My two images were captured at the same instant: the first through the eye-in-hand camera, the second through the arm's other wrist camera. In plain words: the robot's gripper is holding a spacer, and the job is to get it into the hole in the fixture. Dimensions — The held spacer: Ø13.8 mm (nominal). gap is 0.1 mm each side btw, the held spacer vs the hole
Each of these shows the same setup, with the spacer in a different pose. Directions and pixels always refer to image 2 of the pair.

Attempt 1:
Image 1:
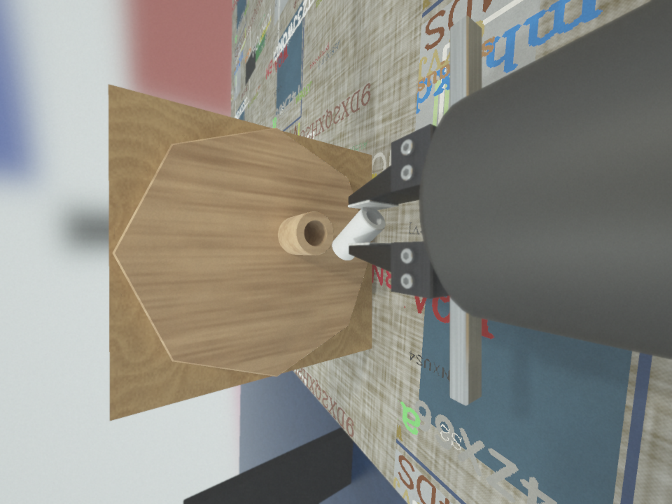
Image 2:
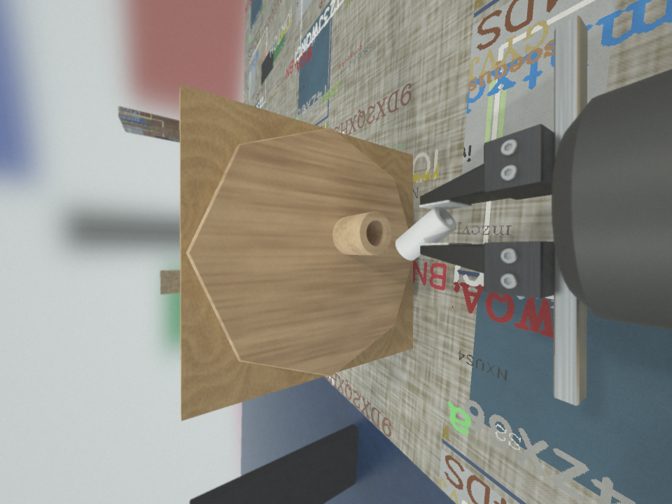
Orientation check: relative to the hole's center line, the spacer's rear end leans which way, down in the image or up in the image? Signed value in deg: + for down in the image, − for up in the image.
-32.0
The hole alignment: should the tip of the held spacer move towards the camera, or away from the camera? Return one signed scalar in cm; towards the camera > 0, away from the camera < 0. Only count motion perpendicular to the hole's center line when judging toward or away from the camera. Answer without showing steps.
1.0
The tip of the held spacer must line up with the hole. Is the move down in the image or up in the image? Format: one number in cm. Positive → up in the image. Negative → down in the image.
0.9
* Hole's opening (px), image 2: (376, 233)

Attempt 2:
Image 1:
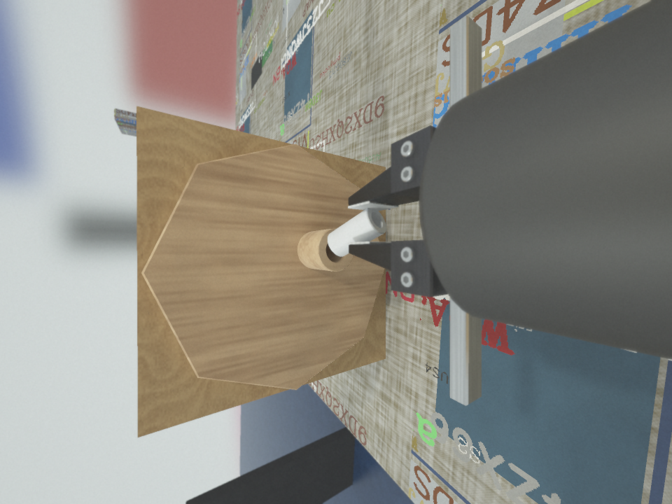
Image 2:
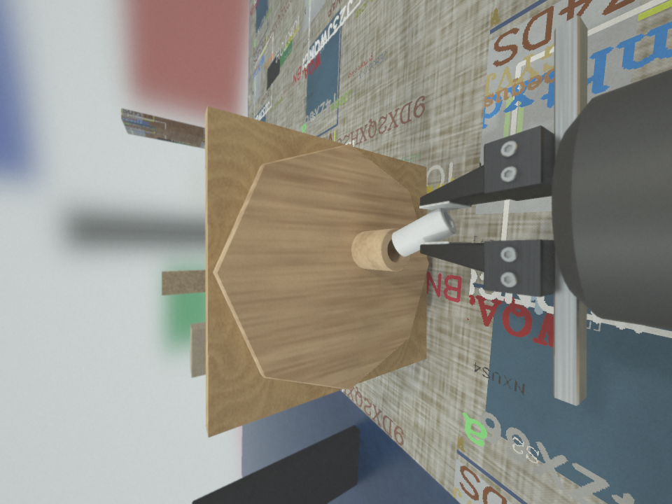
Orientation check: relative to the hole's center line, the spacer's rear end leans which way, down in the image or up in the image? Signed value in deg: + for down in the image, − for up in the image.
-23.3
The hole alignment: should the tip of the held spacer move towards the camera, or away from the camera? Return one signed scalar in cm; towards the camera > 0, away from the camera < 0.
-0.3
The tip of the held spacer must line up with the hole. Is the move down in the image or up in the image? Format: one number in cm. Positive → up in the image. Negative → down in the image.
-0.3
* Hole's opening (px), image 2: (396, 249)

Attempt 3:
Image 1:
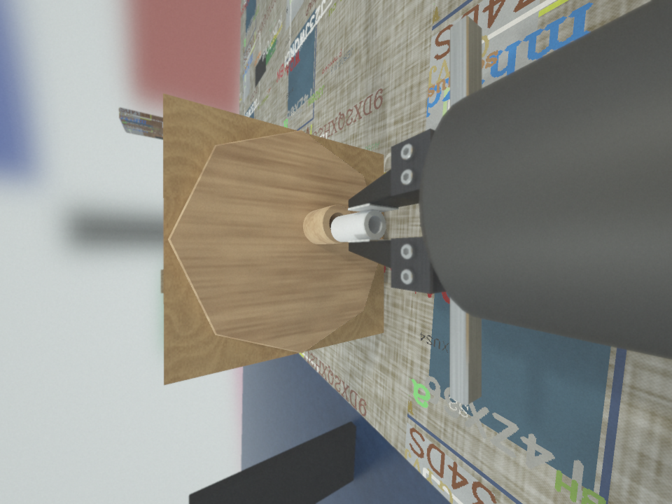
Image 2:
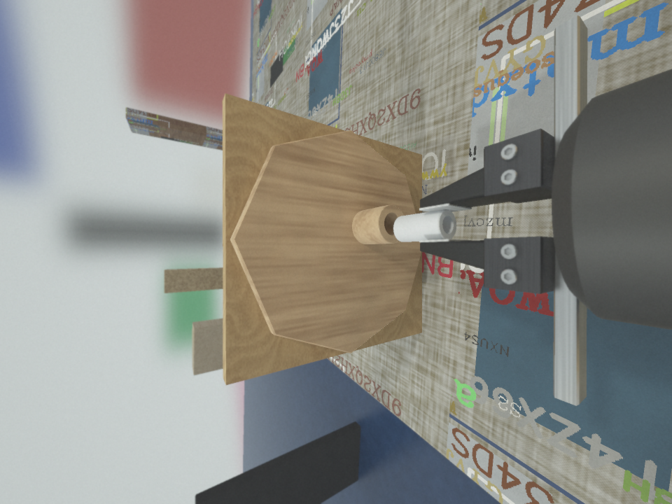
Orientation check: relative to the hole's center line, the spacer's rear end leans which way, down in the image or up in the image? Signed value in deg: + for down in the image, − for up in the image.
0.0
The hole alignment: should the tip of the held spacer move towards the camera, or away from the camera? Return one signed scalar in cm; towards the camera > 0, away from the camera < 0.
-0.9
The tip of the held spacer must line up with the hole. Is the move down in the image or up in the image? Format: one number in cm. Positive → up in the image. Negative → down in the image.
0.3
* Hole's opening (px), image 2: (392, 224)

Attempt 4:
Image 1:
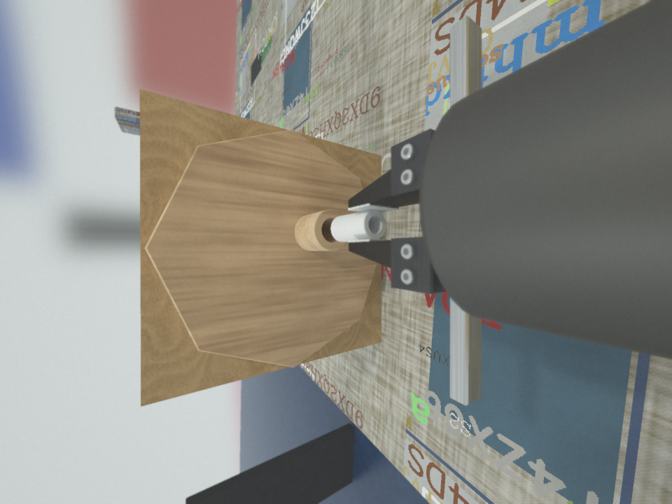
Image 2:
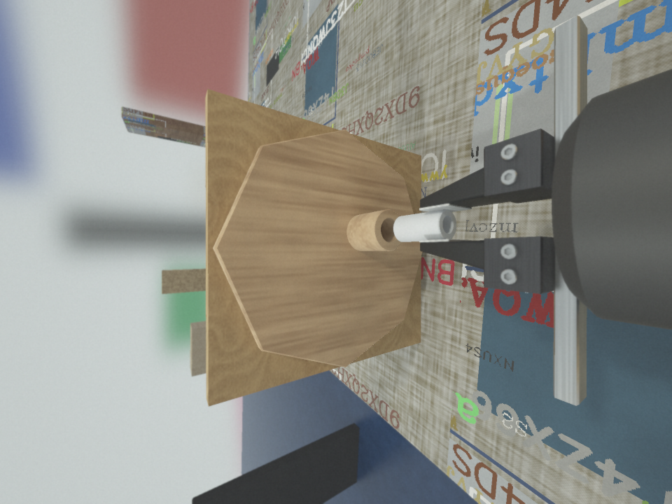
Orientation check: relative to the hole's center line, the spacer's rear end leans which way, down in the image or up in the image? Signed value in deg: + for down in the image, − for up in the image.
0.0
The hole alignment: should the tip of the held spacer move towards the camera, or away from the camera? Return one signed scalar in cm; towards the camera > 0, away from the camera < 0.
0.0
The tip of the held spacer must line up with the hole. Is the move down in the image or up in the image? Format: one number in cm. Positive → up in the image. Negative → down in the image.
0.0
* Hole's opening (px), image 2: (390, 230)

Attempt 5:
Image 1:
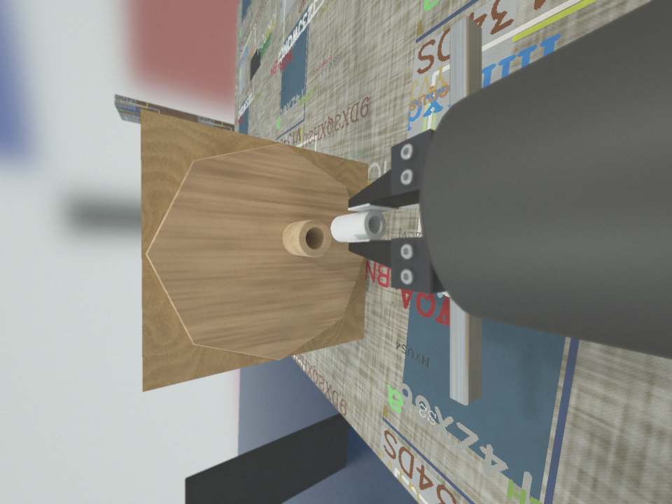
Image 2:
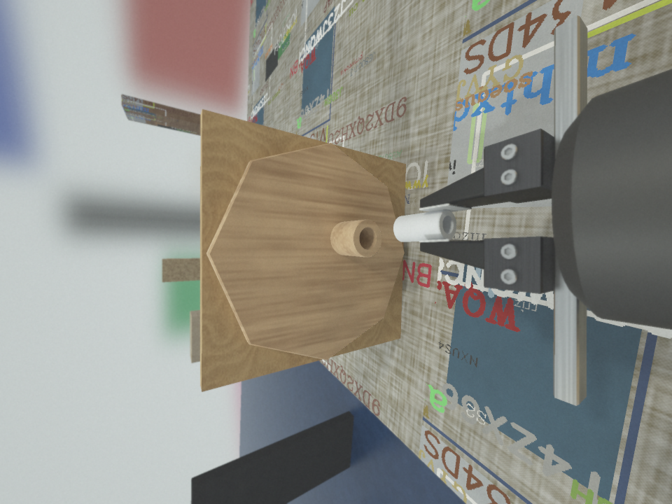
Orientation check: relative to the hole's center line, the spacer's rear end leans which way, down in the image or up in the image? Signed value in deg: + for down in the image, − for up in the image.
-2.3
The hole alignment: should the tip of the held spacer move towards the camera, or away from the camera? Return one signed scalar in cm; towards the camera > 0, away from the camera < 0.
0.1
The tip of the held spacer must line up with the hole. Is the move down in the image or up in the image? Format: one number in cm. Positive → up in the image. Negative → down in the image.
-0.5
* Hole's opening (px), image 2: (368, 238)
